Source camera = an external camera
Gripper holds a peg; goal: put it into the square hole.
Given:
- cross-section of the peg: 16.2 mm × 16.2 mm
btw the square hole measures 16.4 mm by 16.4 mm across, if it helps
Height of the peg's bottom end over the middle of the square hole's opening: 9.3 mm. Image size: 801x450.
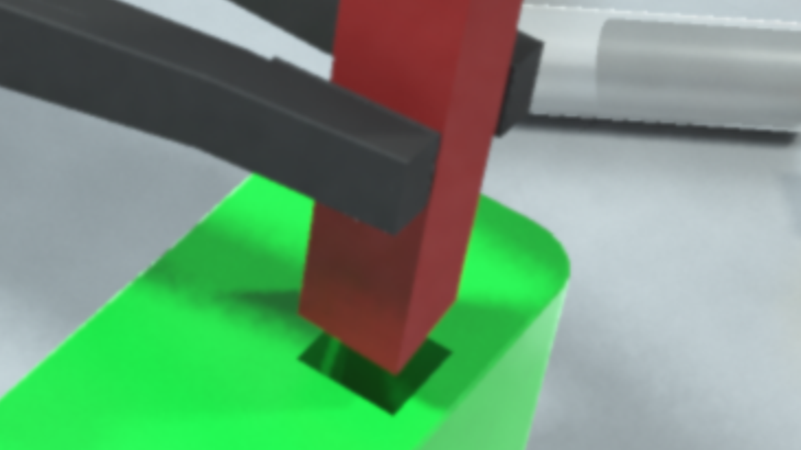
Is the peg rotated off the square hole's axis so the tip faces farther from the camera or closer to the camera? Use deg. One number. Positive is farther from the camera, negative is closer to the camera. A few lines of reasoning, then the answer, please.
Tip at [377, 306]
50 mm back along its center line: [419, 72]
If it were straight, that would be at [429, 31]
The difference has a component of 38.4 px closer to the camera
At about 4.87 px/mm, that's 38.4 / 4.87 = 7.9 mm
Its top leans asin(7.9 / 50) = 9° that way, so its tip points farther from the camera
Answer: +9
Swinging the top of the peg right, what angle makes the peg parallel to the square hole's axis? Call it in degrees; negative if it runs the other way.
0
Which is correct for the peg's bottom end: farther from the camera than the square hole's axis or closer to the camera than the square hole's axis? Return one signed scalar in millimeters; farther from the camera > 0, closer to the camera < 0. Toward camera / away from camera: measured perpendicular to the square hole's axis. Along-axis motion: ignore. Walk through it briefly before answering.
Tip at [377, 306], square hole at [374, 355]
Gap along the axis ≈ 9.3 mm
Pushed straight in, it lands at [368, 352]
Its miss has a component of 1.8 px farther from the camera
Scale that way ≈ 5.03 px/mm
Offset = 1.8 / 5.03 = 0.4 mm
Answer: +0.4
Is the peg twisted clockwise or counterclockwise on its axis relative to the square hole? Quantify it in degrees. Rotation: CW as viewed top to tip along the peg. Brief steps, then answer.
Across its tip, its midline runs from [329, 277] to [426, 336]
Matched to the square hole, that would run from [329, 277] to [426, 337]
So it's rolled about 1° counterclockwise
Answer: Counterclockwise, 1°
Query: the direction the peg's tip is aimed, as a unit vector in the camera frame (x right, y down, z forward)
[0.03, 0.70, 0.71]
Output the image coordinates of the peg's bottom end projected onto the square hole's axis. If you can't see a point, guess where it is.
[383, 309]
